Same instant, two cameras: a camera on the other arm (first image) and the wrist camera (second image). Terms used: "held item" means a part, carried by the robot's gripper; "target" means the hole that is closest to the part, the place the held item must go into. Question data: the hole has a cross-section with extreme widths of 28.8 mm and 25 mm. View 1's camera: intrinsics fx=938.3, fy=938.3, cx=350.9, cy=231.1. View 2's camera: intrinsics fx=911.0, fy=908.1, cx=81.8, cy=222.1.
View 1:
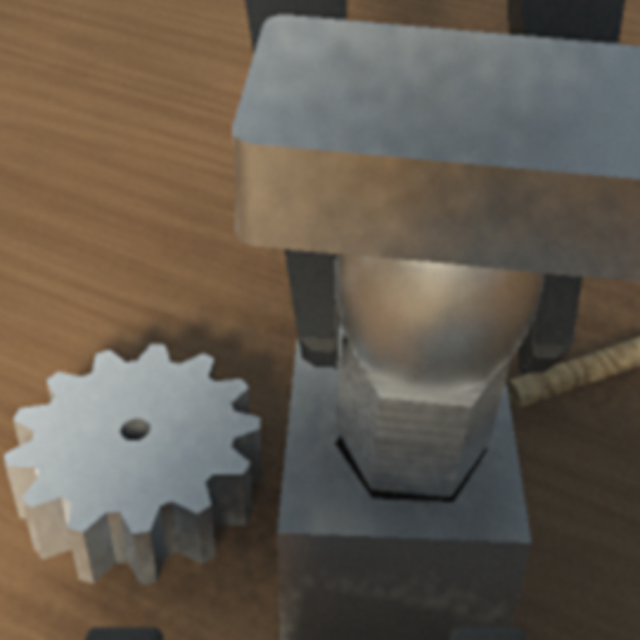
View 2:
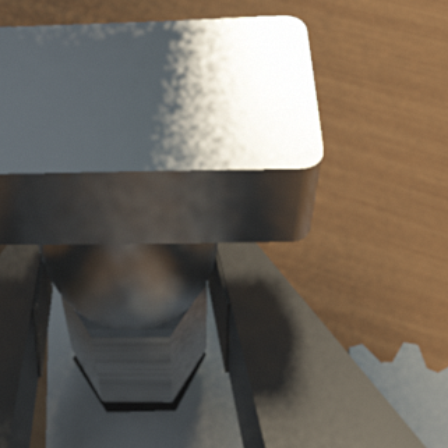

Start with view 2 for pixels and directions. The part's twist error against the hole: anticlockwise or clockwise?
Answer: The twist error is clockwise.
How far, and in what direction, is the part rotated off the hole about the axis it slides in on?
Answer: 3.1 degrees clockwise
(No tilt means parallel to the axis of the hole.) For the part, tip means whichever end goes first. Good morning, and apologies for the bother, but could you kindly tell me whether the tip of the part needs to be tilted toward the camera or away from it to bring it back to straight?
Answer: Away
